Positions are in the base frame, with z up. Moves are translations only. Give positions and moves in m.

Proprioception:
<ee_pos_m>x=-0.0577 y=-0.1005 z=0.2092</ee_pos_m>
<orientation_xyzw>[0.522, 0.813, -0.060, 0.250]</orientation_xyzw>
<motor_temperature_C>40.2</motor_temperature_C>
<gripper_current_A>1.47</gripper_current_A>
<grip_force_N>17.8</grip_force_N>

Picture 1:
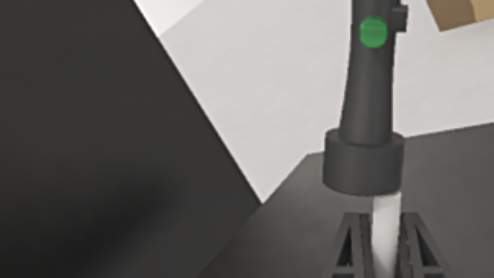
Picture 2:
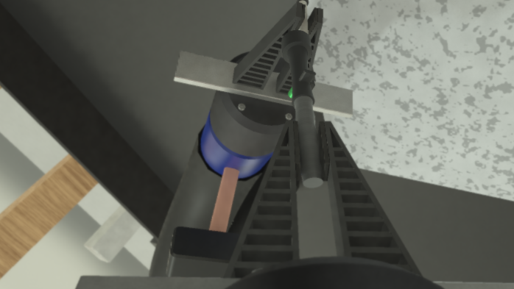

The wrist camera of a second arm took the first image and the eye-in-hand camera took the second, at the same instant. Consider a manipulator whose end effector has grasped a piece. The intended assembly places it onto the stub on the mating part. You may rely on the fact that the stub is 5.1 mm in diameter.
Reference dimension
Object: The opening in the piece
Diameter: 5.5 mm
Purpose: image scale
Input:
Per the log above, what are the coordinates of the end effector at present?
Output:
x=-0.0577 y=-0.1005 z=0.2092

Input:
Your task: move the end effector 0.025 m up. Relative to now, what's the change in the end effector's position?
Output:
x=0.0000 y=0.0000 z=0.0250
